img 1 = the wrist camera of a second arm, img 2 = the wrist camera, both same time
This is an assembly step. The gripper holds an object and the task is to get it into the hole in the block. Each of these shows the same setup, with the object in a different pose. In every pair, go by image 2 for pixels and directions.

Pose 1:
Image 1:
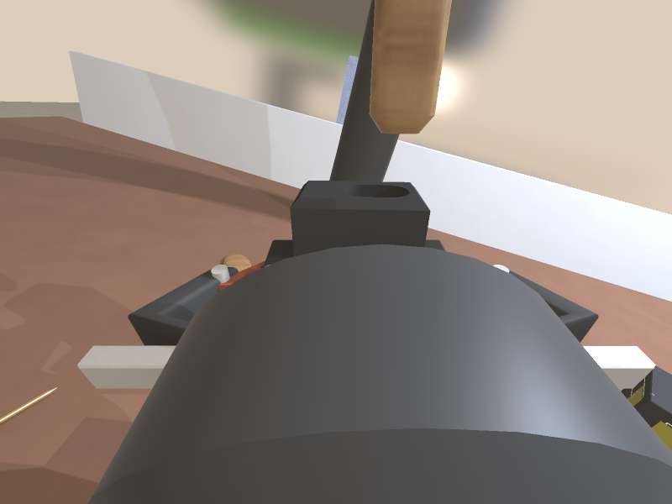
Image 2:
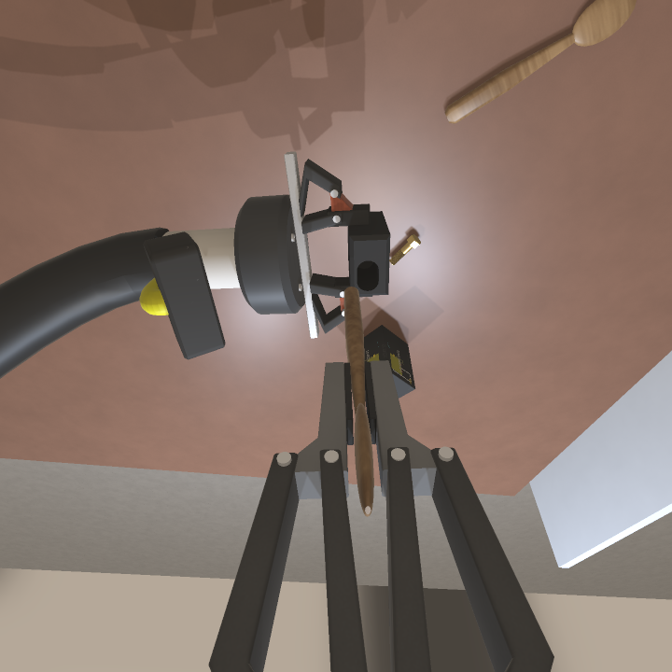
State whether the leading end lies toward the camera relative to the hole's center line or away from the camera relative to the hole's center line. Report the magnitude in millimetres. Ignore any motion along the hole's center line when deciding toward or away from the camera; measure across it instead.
Away, 3 mm
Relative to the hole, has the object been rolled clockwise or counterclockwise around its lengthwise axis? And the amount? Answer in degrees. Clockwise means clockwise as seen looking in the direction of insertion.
0°
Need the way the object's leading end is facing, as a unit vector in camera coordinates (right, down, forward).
[0.00, -0.54, 0.84]

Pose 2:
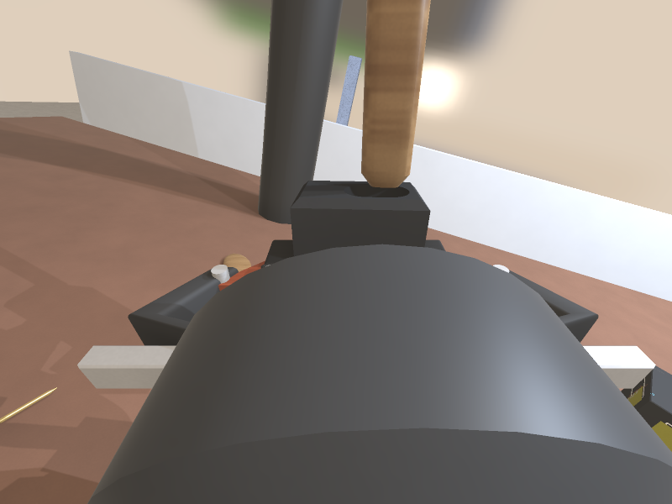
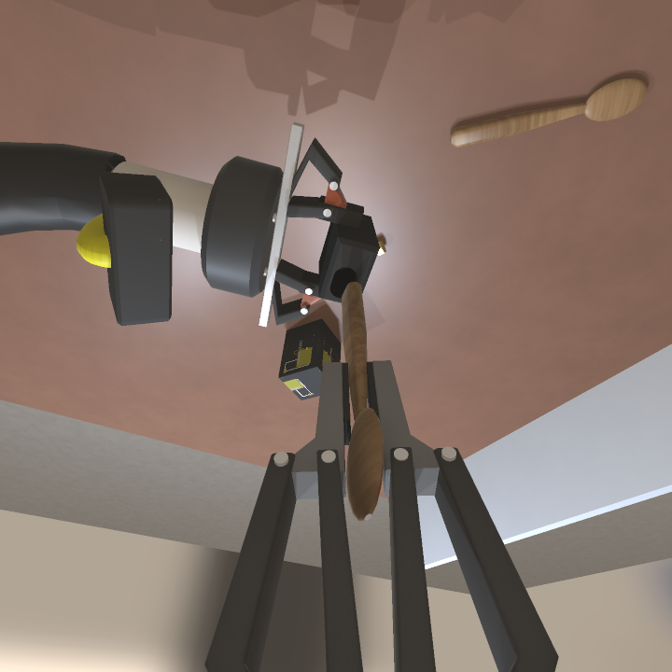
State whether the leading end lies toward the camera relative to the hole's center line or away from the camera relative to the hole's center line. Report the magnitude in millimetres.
Away, 5 mm
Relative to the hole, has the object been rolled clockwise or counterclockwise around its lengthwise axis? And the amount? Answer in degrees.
Clockwise, 5°
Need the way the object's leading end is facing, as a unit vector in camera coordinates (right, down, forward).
[-0.01, -0.58, 0.81]

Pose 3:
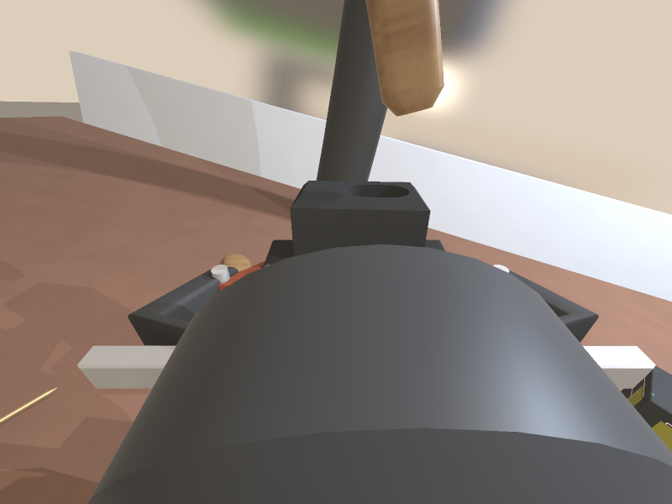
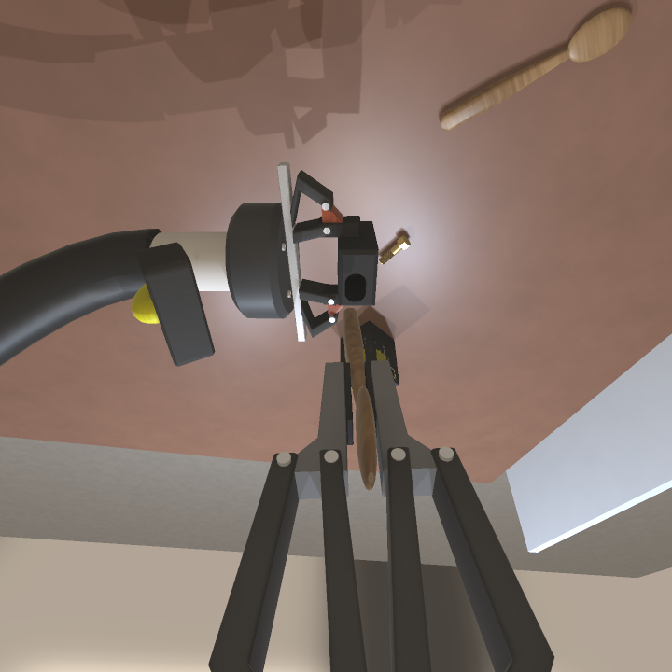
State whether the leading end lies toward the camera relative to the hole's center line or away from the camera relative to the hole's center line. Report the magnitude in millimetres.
Away, 8 mm
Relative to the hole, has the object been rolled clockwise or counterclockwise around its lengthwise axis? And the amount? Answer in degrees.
0°
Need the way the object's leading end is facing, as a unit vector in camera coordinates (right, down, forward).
[-0.01, -0.36, 0.93]

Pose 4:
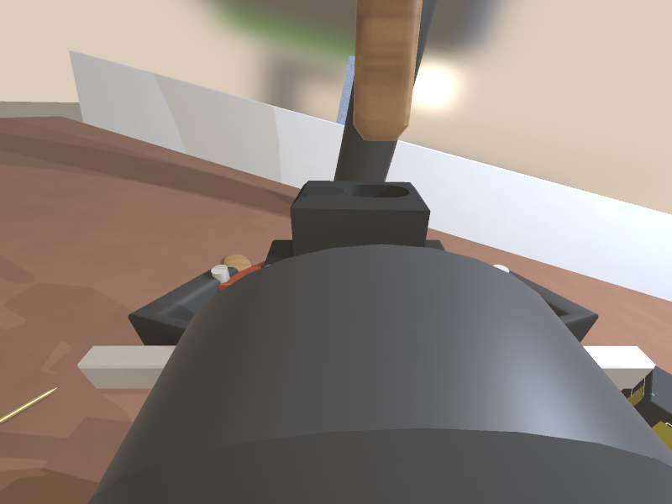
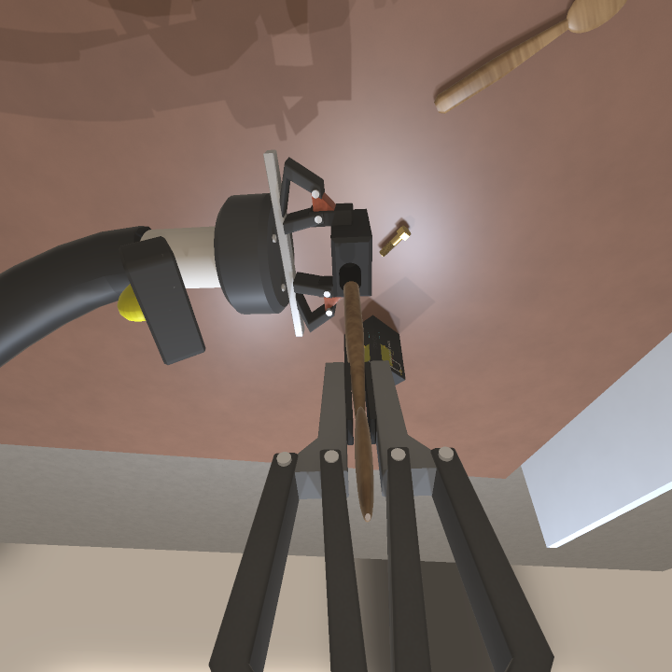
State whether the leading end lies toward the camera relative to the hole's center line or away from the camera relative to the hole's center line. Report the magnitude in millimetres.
0 mm
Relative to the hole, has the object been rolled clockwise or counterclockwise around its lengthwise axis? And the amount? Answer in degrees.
0°
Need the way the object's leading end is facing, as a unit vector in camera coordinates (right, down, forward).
[-0.01, -0.58, 0.81]

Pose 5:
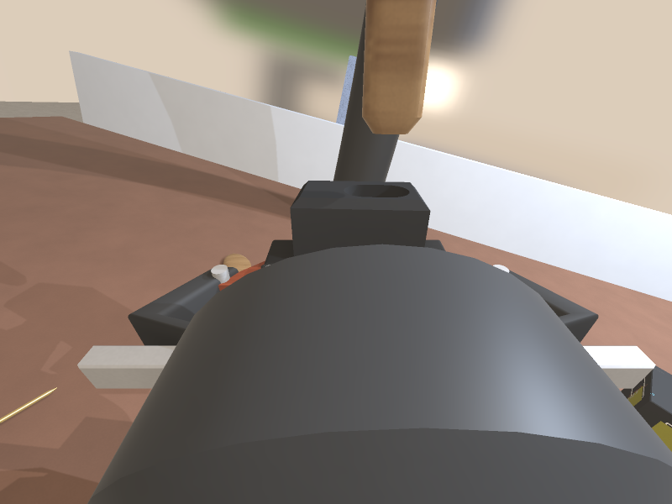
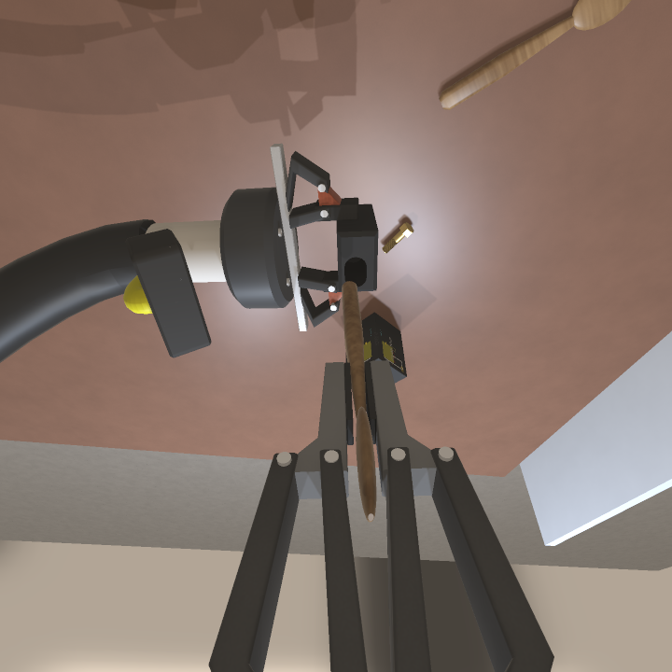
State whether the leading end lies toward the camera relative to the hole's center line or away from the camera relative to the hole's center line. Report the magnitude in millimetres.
Away, 2 mm
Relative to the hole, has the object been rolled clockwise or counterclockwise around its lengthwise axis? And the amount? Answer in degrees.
0°
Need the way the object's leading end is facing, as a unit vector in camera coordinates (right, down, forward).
[-0.02, -0.58, 0.81]
